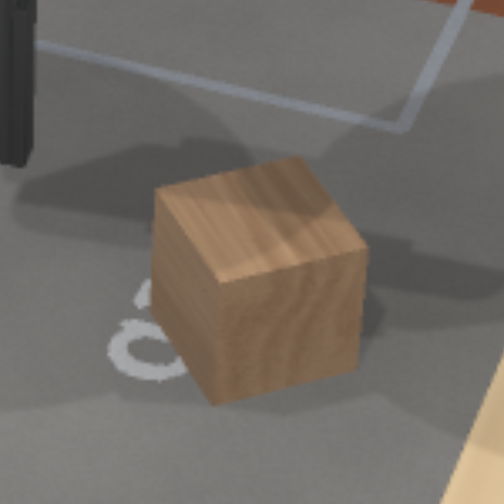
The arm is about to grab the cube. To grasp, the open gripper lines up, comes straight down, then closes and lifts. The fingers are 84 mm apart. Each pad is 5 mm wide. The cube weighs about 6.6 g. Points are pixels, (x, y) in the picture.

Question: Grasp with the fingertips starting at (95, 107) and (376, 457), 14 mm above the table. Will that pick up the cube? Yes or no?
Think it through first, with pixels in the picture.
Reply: Way in: clear.
The fingers overlap it by 8 mm from their tips.
Width at the pads: 22 mm
Once gripped, the pads press on it head-on.
Weight: about 6.6 g
Center of mass: (256, 279), 5 mm horizontally from the middle of where it's gripped
The pads can hold that.
Answer: Yes
